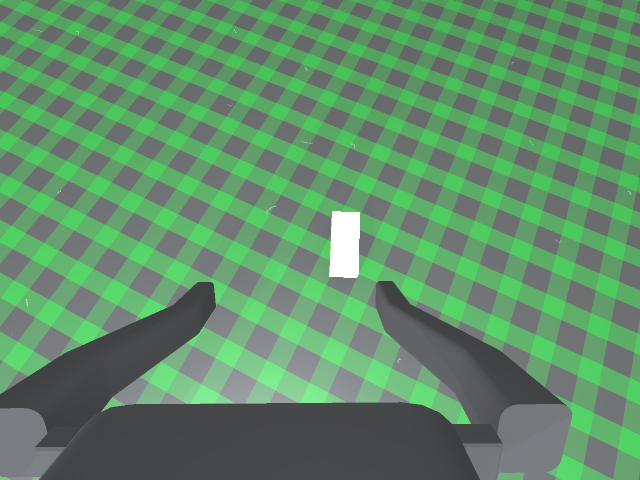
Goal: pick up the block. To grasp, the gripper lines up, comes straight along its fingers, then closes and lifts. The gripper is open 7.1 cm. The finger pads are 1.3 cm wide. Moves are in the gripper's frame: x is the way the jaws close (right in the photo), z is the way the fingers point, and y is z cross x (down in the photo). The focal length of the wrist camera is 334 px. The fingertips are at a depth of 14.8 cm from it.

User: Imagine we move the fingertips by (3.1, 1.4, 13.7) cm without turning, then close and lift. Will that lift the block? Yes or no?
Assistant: Yes

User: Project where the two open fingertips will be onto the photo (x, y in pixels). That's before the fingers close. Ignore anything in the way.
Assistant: (300, 240) and (384, 239)

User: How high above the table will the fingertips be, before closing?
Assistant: 1.2 cm

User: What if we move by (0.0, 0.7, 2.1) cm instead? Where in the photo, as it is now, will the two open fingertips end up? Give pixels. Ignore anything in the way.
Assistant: (228, 290) and (368, 289)

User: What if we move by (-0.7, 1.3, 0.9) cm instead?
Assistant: (207, 311) and (356, 310)

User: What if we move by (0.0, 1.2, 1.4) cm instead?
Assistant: (225, 306) and (369, 305)

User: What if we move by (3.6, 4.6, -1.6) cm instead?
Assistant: (296, 408) and (459, 407)
